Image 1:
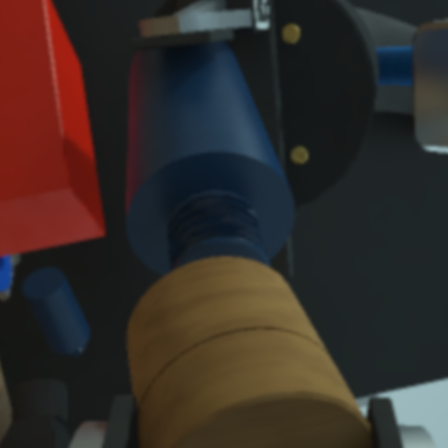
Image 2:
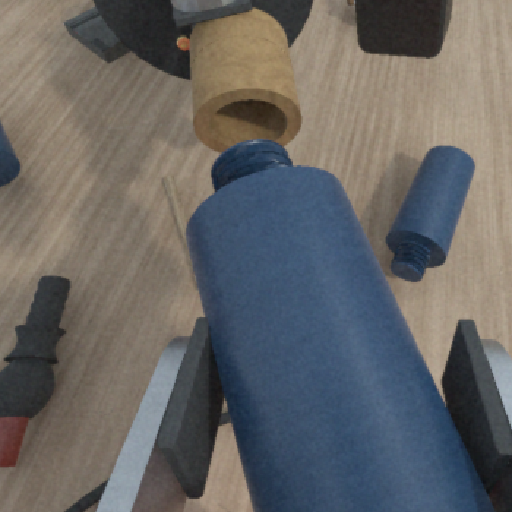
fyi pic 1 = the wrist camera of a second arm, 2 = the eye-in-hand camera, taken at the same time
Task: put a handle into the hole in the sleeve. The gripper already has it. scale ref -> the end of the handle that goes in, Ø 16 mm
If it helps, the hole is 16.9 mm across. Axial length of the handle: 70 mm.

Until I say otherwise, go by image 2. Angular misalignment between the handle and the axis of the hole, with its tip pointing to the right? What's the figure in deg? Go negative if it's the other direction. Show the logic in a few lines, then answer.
Tip at (249, 166)
50 mm back along its center line: (348, 442)
If it were straight, that would be at (284, 461)
The difference has a component of 63.8 px to the right
At about 7.27 px/mm, that's 63.8 / 7.27 = 8.8 mm
Its back end leans asin(8.8 / 50) = 10° that way, so its tip points to the left
So: -10
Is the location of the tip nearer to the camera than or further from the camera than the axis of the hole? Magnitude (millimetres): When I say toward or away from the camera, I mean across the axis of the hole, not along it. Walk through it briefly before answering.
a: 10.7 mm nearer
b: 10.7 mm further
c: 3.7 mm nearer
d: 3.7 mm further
Image 2: tip at (249, 166), hole at (249, 126)
Image 1: tip at (221, 278), hole at (214, 331)
Let g be the gap along the axis, d the offset away from image 2's camera, and s the offset to the right in image 2
s ≈ -0.8 mm
In image 2 it looks 7.6 mm out along the axis: 0.79 g + 0.61 d = 7.6
In image 1 it looks 3.7 mm across the axis (right is positive): -1.0 d + 0.06 s = 3.7
Solving: g = 12.5 mm, d = -3.7 mm
So: c
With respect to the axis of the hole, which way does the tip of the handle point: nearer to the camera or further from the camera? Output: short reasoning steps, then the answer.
If it were straight, the handle would be seen about 57° from end-on
It's seen about 51° from end-on
Its back end leans 57 - 51 = 6° nearer to the camera, so its tip points further from the camera
So: further
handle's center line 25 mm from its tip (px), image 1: (204, 184)
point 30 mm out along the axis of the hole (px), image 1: (179, 227)
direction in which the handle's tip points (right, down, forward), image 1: [0.13, 0.63, -0.76]
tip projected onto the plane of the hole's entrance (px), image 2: (243, 115)
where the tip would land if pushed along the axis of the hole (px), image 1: (242, 328)
